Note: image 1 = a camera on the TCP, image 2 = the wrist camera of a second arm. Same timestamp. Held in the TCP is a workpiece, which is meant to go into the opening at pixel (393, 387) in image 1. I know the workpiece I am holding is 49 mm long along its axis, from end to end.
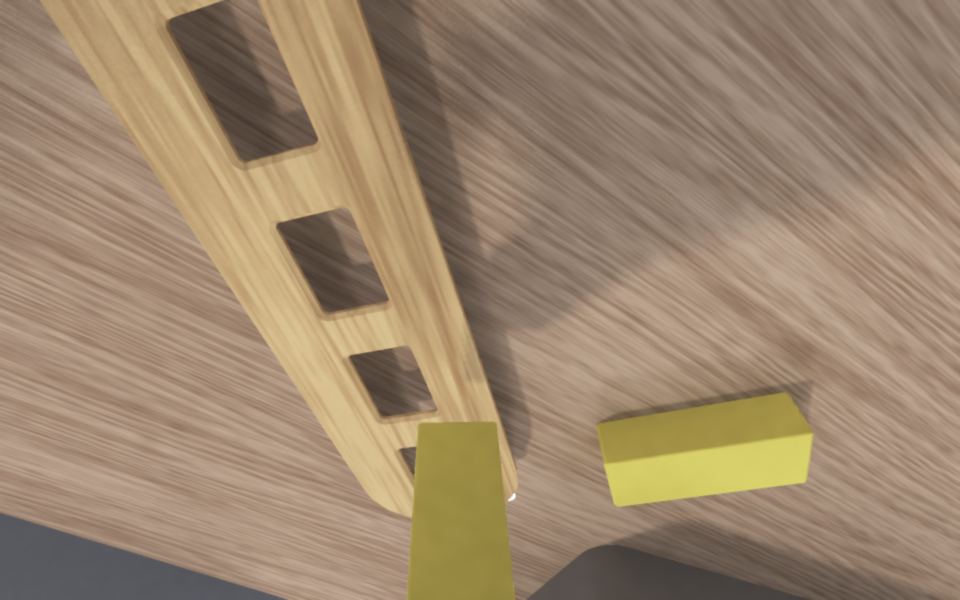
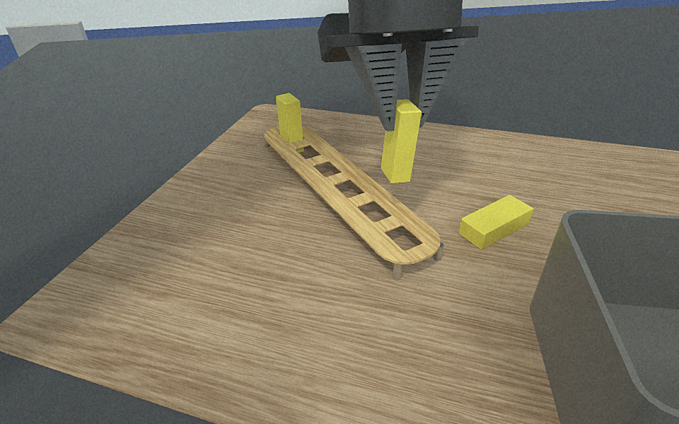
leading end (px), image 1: (457, 456)
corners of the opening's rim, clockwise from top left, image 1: (345, 358), (408, 347), (438, 414), (380, 422)
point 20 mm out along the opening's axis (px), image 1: (376, 463)
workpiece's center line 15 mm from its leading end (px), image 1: (458, 535)
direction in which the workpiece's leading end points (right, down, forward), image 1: [-0.04, -0.58, 0.81]
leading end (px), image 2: (395, 175)
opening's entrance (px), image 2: (374, 209)
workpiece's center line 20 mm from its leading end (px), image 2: (398, 148)
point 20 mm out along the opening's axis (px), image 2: (375, 185)
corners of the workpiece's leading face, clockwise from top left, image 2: (381, 169), (398, 168), (408, 181), (391, 183)
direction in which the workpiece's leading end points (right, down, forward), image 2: [-0.05, 0.82, 0.57]
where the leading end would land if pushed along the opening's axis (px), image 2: (393, 201)
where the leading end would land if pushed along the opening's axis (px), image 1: (463, 373)

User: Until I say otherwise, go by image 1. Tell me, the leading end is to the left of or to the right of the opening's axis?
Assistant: right

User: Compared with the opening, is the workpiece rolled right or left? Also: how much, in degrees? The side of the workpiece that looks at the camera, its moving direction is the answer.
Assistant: right, 16°

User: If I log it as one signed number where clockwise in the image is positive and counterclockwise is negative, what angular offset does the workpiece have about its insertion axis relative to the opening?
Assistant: 16°

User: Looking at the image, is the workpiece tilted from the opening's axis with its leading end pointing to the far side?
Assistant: yes

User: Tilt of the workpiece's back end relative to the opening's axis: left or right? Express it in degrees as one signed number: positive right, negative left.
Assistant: 4

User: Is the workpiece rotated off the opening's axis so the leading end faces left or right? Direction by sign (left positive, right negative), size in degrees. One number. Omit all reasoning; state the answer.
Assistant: 4

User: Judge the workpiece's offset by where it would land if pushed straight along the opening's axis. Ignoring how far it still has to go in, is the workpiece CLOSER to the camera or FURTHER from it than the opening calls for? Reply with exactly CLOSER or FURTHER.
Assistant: CLOSER

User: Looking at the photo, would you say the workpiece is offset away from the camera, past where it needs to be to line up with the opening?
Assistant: No
